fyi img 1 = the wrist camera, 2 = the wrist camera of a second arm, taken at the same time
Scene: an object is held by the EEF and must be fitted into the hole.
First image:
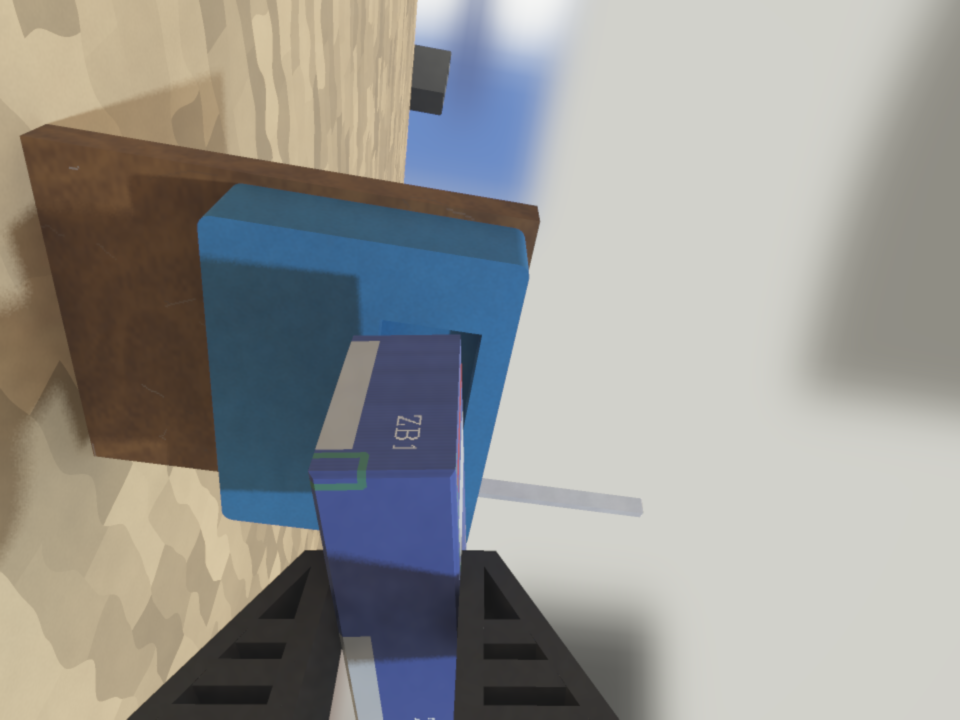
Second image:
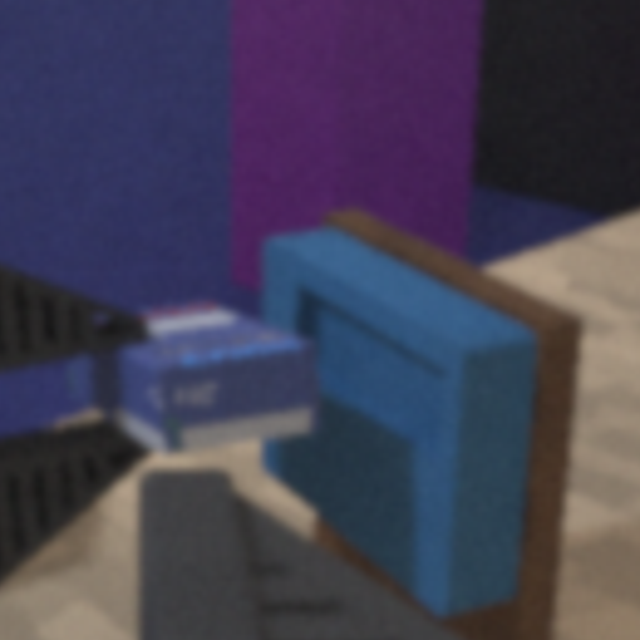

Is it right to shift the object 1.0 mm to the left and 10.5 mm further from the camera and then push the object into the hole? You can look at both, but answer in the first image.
No. Tilt the object's back end 3 deg further from the camera, pivoting on its leading end. Twist it 10 deg clockwise, as seen from its back end. Then make that move, and push it straight in.
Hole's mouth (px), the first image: (415, 437)
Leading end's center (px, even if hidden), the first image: (417, 462)
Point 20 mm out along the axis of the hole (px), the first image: (405, 507)
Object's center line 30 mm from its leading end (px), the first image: (401, 600)
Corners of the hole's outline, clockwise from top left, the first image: (379, 319), (482, 334), (443, 530), (361, 520)
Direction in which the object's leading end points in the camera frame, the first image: [-0.01, -0.51, 0.86]
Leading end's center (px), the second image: (261, 361)
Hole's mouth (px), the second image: (363, 367)
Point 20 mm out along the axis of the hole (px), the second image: (279, 384)
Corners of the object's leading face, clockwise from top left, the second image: (209, 305), (317, 346), (321, 425), (213, 374)
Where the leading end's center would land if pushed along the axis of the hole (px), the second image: (337, 346)
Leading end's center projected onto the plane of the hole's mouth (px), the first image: (425, 400)
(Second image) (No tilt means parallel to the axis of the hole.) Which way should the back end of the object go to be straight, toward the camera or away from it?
Toward the camera, by 3°.
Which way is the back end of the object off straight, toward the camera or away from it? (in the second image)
Away from the camera, by 3°.
